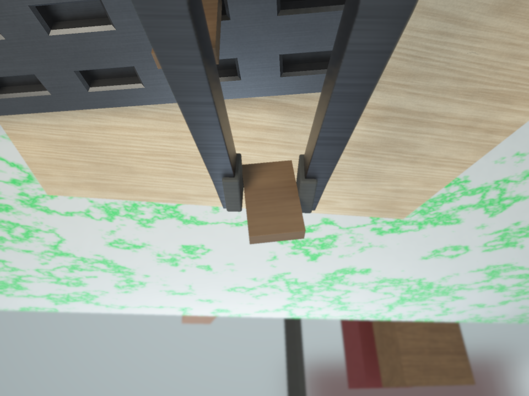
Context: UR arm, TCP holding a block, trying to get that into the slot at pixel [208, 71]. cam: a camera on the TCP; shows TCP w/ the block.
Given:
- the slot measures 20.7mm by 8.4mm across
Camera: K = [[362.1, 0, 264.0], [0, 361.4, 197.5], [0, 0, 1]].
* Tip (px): (266, 167)
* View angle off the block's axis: 53 degrees
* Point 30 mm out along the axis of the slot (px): (204, 135)
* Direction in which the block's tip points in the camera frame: [-0.12, -0.83, 0.54]
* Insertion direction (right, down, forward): [-0.02, -0.88, 0.47]
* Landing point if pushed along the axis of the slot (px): (264, 94)
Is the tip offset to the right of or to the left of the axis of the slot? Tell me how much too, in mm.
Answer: 21.6 mm right
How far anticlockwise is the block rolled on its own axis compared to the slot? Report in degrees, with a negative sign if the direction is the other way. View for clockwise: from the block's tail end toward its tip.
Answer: -5
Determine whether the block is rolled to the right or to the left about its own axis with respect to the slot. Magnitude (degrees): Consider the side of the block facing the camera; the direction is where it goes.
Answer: 5 degrees right
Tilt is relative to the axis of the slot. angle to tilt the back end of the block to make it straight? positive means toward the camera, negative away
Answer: -5°
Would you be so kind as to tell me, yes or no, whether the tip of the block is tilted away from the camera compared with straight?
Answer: Yes
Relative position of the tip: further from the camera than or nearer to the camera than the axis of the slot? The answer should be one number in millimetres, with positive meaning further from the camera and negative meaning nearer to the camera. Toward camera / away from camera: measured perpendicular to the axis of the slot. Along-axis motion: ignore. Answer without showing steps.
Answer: +10.9
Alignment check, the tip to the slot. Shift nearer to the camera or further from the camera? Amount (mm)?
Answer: 10.9 mm nearer
